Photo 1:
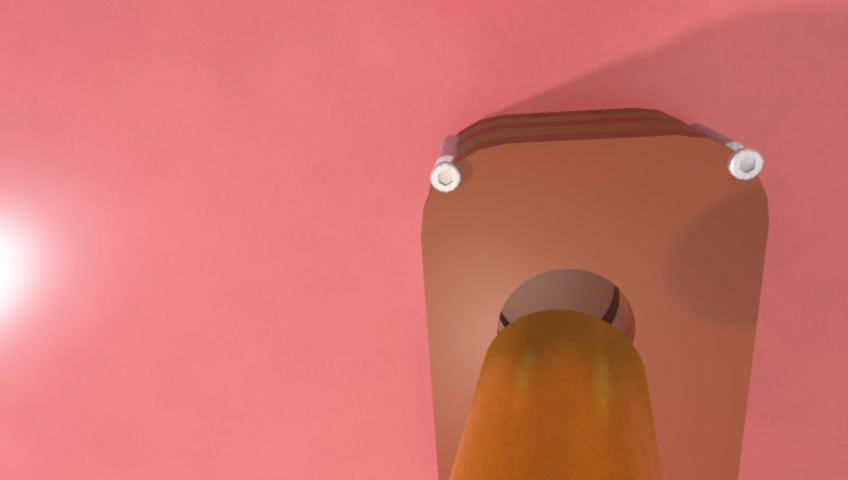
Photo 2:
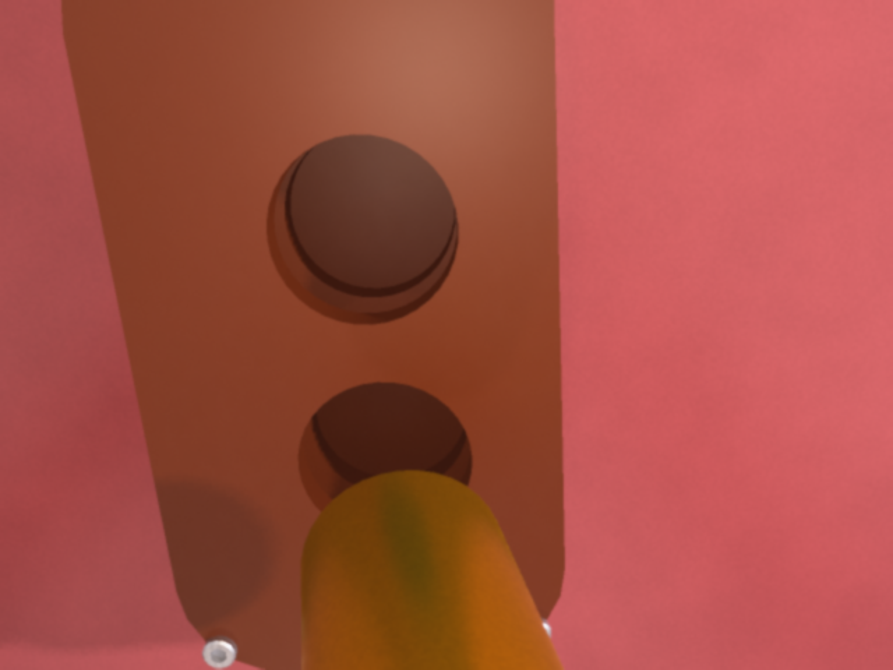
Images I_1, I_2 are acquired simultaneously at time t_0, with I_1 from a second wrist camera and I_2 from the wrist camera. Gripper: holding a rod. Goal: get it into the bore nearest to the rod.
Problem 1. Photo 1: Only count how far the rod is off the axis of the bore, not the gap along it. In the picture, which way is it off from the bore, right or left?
left
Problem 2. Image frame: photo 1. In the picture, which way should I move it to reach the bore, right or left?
right
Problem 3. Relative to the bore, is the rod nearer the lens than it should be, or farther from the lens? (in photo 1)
Nearer
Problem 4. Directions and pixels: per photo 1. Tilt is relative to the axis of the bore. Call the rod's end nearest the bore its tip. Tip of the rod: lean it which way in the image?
Left
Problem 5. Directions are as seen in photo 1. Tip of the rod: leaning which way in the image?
Right
